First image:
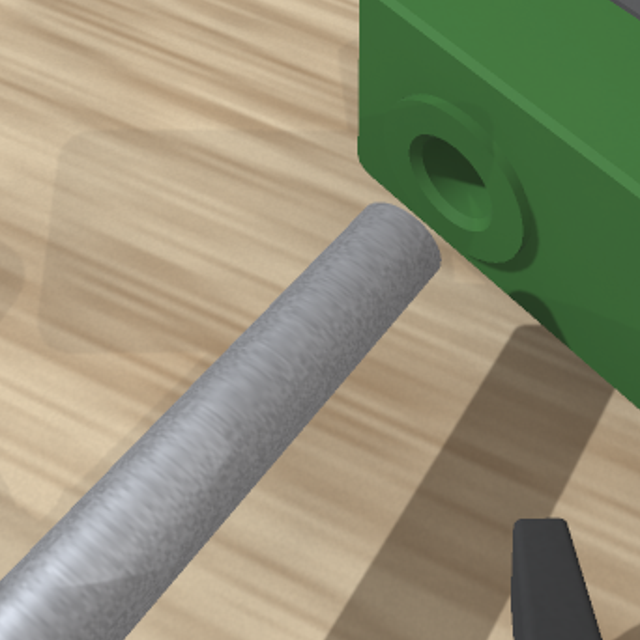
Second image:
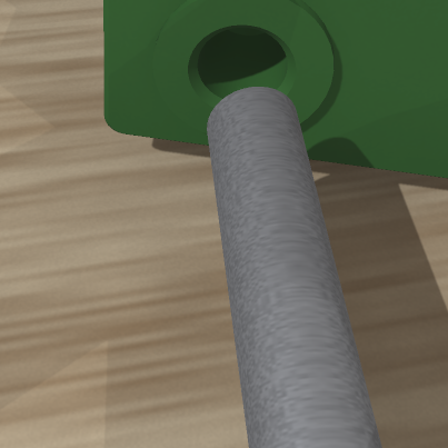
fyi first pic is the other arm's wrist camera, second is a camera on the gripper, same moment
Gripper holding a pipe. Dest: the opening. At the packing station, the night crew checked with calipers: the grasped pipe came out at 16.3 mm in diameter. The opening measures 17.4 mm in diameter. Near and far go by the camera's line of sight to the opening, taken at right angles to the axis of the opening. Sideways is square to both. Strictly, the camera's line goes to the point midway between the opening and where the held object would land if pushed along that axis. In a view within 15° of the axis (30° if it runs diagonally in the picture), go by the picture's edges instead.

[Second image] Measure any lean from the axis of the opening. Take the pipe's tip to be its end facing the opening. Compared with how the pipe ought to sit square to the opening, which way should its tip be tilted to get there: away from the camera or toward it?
Toward it
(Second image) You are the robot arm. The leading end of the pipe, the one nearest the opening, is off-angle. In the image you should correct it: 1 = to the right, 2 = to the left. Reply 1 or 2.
1
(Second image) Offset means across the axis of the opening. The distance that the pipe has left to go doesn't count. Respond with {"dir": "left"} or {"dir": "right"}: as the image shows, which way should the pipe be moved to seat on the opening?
{"dir": "left"}
